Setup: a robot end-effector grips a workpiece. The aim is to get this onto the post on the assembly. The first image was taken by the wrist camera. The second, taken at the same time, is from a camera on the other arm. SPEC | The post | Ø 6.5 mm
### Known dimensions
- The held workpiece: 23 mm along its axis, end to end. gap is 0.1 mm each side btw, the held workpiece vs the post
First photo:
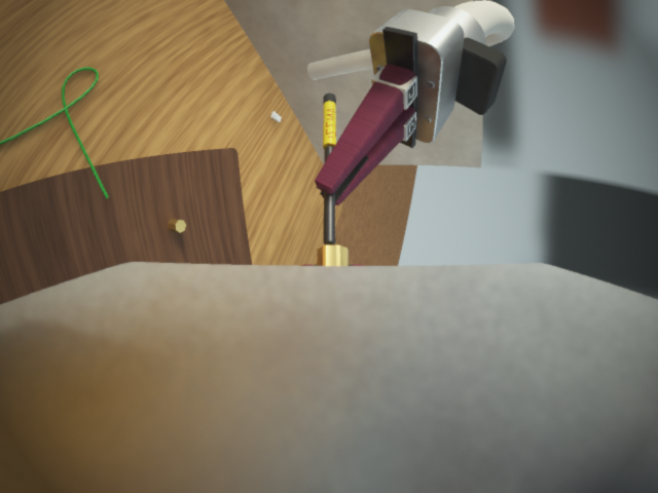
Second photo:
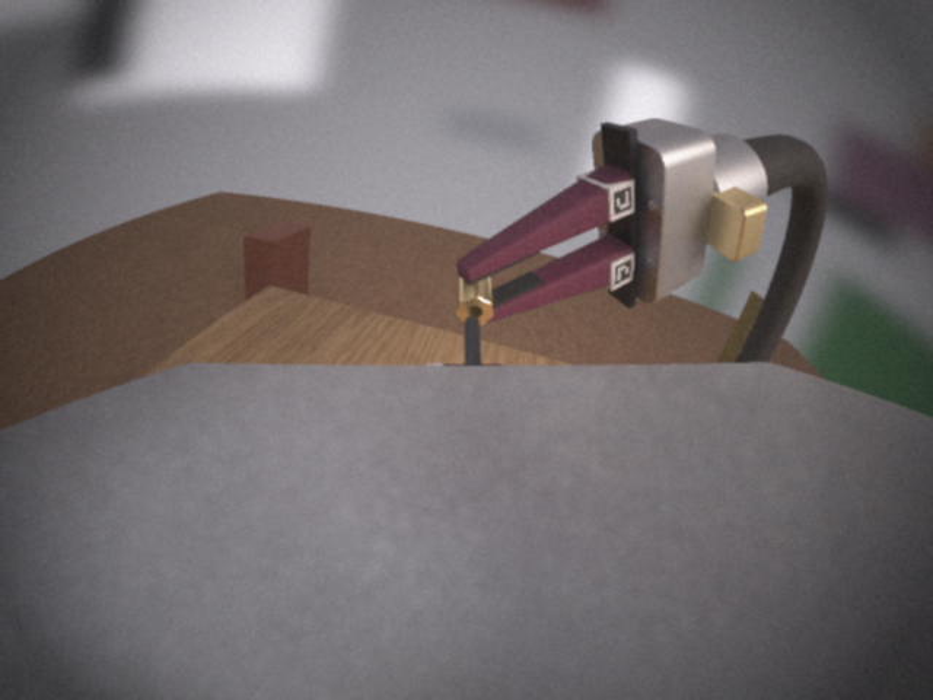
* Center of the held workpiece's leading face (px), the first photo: (332, 249)
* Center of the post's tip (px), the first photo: (329, 245)
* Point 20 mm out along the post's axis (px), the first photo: (329, 282)
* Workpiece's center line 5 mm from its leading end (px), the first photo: (332, 258)
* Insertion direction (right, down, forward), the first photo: [0.00, -0.95, 0.31]
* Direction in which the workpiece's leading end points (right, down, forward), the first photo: [0.00, -0.95, 0.31]
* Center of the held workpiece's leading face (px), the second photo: (475, 312)
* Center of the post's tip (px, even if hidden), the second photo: (472, 319)
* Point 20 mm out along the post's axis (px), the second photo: (471, 291)
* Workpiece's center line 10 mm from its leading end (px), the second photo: (474, 297)
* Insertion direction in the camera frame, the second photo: [0.00, 0.71, -0.70]
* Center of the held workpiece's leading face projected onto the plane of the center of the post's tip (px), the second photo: (475, 316)
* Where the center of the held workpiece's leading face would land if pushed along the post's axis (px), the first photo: (332, 244)
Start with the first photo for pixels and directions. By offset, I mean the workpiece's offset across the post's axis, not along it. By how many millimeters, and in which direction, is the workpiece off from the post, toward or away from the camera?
1.7 mm toward the camera
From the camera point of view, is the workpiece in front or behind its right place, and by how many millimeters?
In front, 1.7 mm
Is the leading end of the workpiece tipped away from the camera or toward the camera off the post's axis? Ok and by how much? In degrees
0°
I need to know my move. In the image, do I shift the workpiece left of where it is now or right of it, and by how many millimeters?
Left of it, 1.6 mm
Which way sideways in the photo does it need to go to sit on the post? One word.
left
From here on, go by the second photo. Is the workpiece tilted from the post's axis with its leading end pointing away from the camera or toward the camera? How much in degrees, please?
0°
